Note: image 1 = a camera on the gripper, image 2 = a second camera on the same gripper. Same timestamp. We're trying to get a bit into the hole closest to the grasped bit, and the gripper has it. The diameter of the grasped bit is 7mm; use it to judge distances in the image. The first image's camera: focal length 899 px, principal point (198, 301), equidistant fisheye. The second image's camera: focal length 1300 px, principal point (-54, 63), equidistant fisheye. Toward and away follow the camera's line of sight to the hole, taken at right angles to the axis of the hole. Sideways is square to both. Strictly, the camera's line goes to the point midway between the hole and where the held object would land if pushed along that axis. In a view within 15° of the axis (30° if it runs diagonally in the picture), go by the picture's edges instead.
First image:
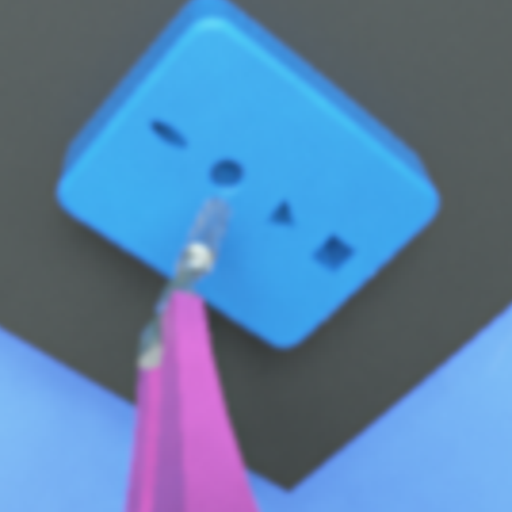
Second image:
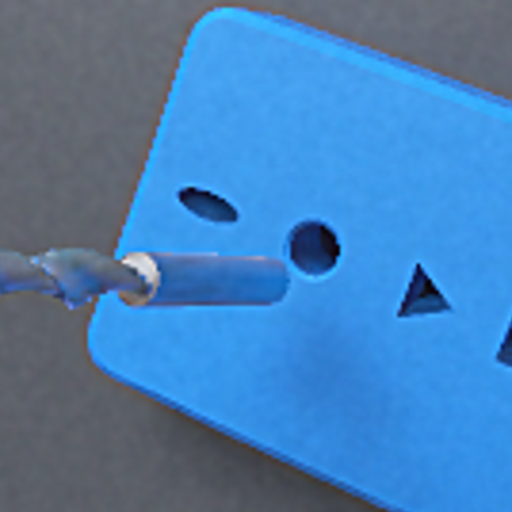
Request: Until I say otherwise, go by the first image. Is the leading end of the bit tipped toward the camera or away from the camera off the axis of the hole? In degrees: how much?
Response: Away, 13°
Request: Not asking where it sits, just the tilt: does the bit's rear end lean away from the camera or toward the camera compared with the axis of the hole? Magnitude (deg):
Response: Toward, 13°
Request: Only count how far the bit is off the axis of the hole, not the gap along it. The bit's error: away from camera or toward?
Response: Away from the camera.
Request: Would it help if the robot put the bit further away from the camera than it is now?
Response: No
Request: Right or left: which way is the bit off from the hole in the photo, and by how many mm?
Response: Left, 3 mm
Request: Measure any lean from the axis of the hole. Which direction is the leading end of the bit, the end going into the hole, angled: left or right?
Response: right
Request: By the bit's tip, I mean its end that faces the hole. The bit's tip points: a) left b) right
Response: b
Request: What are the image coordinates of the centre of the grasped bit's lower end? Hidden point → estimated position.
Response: (216, 210)
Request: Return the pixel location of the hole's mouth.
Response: (227, 176)
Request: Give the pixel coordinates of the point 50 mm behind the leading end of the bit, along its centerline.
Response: (183, 291)
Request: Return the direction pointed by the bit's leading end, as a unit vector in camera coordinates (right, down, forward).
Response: [0.14, -0.40, 0.91]
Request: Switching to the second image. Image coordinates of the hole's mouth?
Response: (313, 250)
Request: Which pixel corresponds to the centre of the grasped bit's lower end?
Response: (271, 281)
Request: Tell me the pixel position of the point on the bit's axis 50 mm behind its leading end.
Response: (53, 277)
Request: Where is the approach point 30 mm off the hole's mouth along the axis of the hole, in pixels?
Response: (254, 278)
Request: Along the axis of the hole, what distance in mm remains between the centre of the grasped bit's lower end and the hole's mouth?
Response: 14 mm
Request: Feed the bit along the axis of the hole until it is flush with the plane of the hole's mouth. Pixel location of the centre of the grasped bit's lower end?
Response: (297, 267)
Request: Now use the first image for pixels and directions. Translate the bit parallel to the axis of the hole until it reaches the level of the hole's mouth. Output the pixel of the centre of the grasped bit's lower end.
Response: (214, 182)
